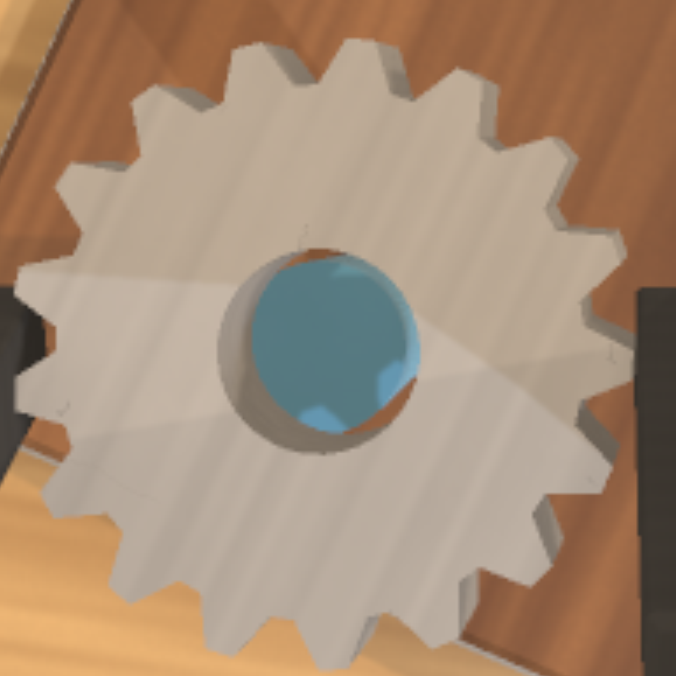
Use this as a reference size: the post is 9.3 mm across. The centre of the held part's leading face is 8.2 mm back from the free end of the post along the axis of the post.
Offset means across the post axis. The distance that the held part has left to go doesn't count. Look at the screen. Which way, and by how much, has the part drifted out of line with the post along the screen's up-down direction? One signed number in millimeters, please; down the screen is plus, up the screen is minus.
-1.1 mm
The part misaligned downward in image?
No
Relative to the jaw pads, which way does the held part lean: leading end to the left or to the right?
Right
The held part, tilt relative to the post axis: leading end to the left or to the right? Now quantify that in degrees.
3 degrees right
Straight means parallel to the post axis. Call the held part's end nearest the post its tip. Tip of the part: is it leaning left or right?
Right.
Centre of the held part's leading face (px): x=345, y=337
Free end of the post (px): x=319, y=348
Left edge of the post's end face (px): x=232, y=348
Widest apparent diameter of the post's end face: 175 px
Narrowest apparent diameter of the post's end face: 171 px
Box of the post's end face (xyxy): [232, 261, 405, 435]
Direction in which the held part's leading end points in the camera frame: [0.05, 0.04, 1.00]
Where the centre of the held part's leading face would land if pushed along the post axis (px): x=364, y=327
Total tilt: 4 degrees
